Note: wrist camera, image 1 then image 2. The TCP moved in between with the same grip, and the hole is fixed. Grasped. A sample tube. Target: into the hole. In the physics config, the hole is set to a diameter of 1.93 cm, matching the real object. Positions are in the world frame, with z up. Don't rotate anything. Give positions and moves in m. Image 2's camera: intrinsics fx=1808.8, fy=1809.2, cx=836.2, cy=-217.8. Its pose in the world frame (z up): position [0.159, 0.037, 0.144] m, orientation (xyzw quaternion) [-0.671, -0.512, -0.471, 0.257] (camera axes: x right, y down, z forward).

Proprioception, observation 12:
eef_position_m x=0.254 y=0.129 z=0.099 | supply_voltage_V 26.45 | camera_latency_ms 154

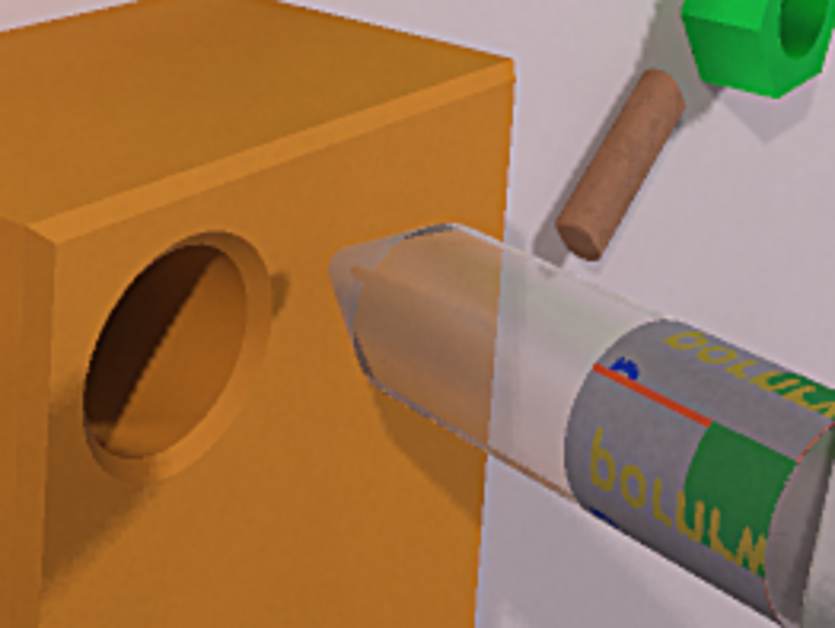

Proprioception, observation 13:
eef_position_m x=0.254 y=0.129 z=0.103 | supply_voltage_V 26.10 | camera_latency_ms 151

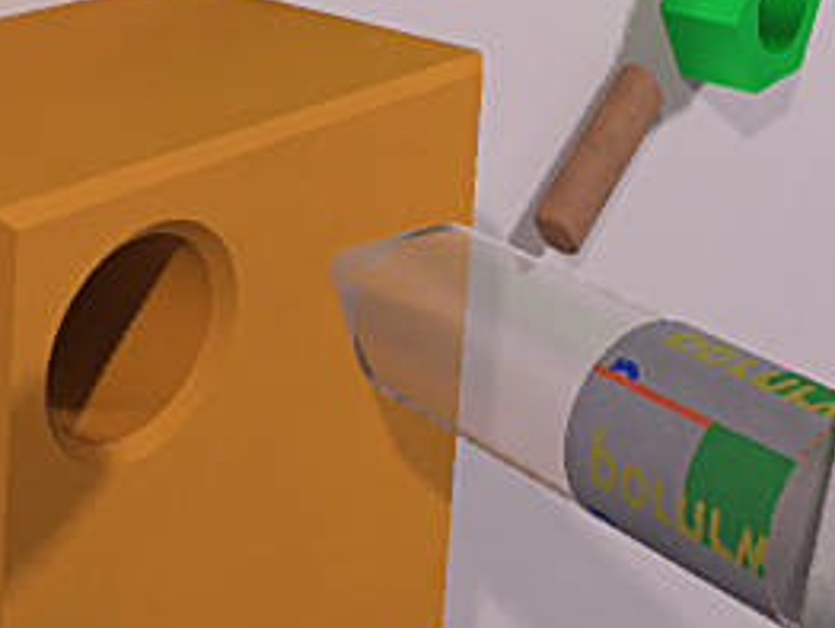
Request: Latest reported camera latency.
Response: 151 ms
